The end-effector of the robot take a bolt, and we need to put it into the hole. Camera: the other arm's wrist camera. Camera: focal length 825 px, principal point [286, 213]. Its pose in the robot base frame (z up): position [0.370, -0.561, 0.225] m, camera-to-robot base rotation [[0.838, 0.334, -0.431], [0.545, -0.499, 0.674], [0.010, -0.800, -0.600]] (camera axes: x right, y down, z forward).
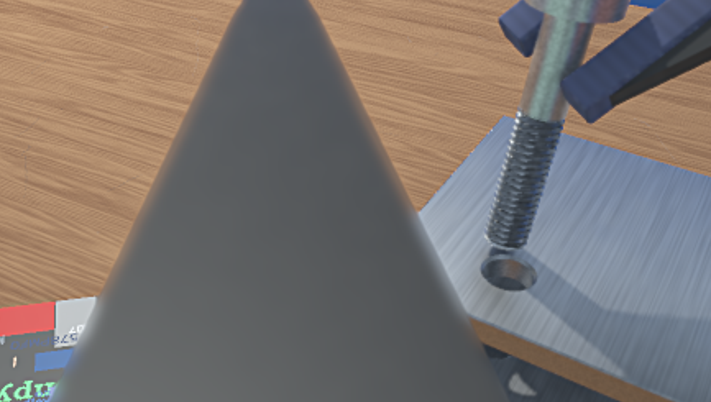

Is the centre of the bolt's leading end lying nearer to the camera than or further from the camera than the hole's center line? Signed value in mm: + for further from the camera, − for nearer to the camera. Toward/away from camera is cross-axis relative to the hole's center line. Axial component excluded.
7.5

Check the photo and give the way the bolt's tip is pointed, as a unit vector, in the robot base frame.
[-0.04, -0.10, -0.99]

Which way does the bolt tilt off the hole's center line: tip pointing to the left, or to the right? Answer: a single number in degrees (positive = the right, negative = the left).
-3

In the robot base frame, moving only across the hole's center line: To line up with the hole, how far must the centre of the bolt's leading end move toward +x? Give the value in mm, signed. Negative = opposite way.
4.1

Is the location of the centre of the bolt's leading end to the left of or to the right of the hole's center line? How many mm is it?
2.4 mm left

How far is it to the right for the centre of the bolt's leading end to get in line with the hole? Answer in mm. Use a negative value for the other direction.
2.4

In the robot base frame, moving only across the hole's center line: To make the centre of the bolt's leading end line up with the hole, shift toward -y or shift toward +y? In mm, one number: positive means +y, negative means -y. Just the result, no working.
-6.8

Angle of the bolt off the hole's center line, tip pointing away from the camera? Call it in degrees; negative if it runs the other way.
-5

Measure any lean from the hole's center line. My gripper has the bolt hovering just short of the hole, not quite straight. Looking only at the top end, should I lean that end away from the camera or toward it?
Toward the camera.

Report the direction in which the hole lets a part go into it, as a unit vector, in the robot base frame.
[0.00, 0.00, -1.00]

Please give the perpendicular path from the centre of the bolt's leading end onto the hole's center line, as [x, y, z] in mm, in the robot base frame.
[4.1, -6.8, 0.0]

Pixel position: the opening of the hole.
[508, 272]

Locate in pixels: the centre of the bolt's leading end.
[504, 238]

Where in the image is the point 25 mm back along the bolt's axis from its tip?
[533, 141]

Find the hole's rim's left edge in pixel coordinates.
[483, 266]

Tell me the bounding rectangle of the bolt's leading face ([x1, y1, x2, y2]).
[483, 227, 526, 251]

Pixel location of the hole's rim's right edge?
[534, 278]

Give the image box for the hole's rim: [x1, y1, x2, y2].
[483, 256, 534, 289]

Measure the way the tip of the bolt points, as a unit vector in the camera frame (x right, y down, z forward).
[-0.10, 0.83, 0.54]

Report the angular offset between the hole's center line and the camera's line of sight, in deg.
51

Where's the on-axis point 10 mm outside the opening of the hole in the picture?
[516, 237]

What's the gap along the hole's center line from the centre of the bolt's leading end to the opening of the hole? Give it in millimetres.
3.2 mm

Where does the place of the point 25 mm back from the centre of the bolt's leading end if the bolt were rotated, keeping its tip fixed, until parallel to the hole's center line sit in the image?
[525, 145]

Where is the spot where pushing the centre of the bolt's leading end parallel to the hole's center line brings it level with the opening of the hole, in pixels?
[502, 249]
